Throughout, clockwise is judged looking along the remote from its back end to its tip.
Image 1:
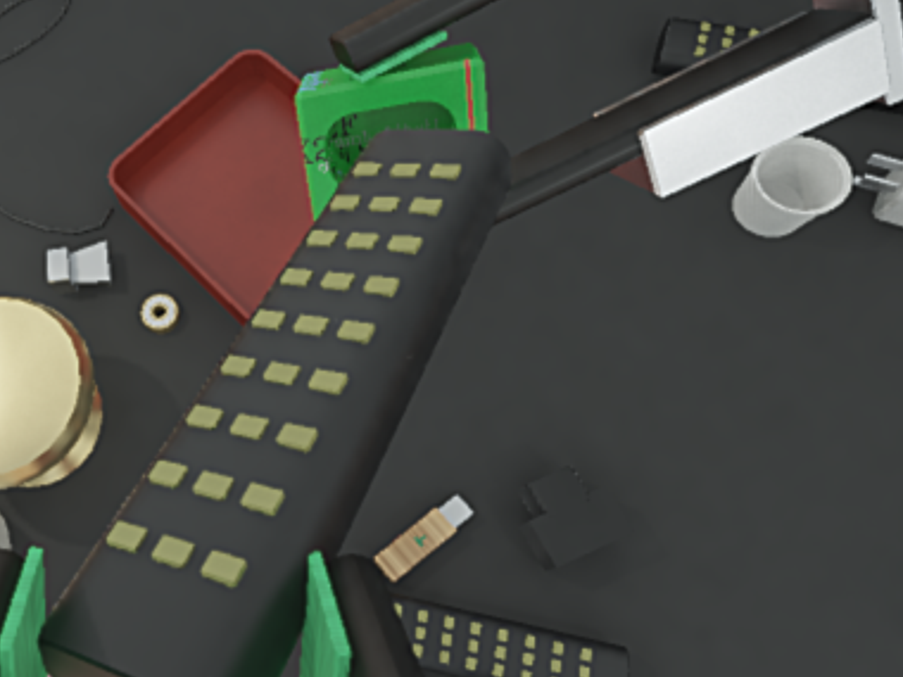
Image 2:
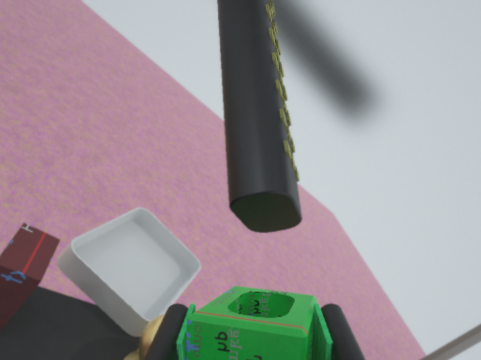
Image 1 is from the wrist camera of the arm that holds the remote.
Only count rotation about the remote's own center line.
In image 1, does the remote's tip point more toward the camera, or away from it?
Away

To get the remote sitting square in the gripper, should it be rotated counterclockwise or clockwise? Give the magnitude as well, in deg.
Clockwise, 18.6°
